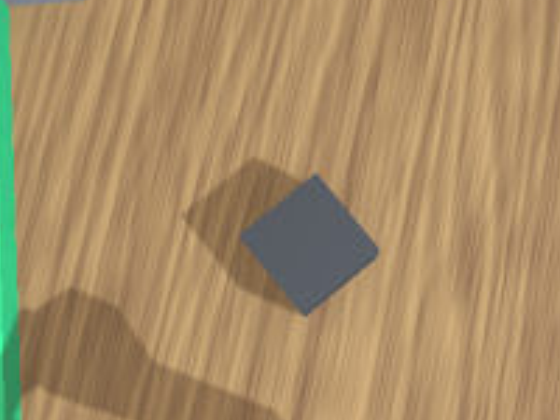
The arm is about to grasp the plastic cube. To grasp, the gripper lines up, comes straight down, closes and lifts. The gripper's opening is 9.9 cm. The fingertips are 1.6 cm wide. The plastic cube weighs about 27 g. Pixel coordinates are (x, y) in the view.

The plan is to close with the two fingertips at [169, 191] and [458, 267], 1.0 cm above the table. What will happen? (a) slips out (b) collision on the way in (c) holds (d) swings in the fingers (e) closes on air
c
